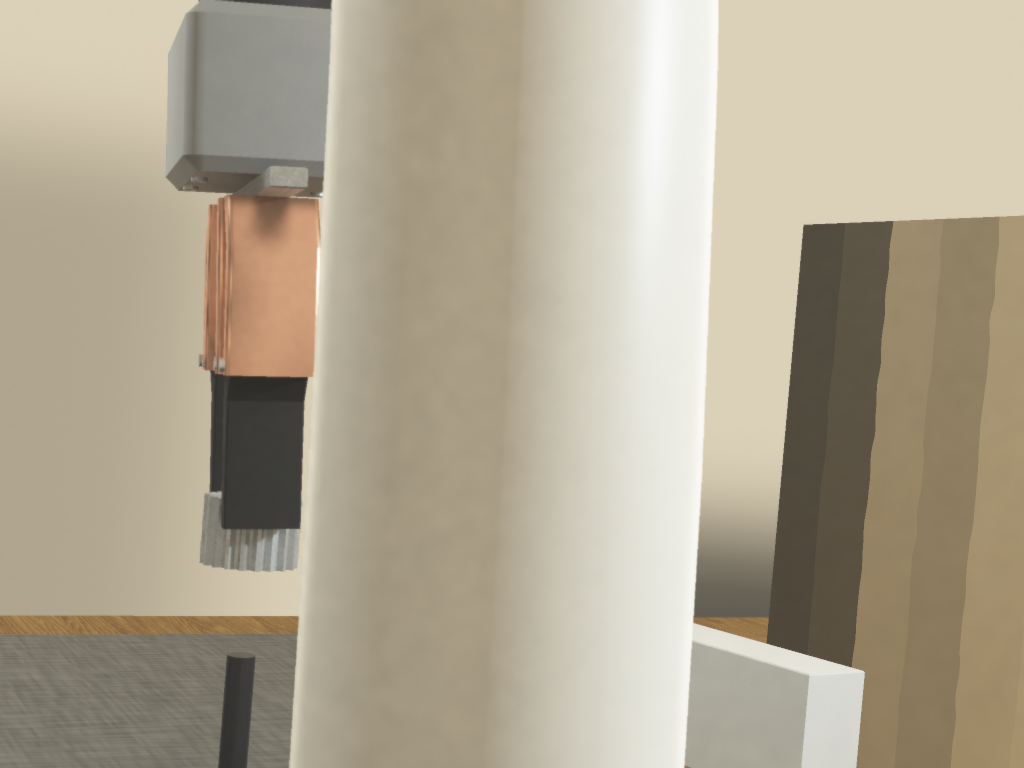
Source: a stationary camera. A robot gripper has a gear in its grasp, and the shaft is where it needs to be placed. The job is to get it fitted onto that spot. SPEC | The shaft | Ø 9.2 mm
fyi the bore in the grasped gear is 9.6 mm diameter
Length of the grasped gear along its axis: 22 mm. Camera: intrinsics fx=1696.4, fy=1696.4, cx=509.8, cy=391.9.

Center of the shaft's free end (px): (241, 654)
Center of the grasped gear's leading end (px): (248, 564)
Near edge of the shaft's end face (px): (241, 657)
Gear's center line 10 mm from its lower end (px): (250, 533)
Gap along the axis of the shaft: 29 mm
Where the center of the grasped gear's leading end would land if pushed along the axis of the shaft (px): (241, 654)
